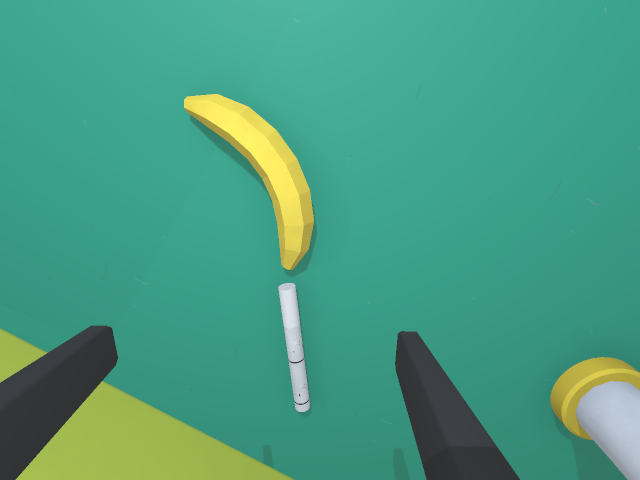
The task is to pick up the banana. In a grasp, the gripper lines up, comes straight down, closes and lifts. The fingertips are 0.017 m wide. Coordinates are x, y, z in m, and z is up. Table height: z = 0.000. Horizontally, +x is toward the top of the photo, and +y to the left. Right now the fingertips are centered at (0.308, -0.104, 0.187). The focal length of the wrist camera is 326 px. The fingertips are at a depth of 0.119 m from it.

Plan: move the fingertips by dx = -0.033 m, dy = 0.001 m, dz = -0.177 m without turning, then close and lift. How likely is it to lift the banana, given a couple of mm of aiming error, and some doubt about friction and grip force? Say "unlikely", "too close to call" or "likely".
too close to call

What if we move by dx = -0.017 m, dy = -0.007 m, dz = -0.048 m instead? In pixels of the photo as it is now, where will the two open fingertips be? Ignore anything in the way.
(191, 318) and (389, 321)

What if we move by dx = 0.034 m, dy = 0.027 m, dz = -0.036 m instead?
(91, 228) and (322, 232)
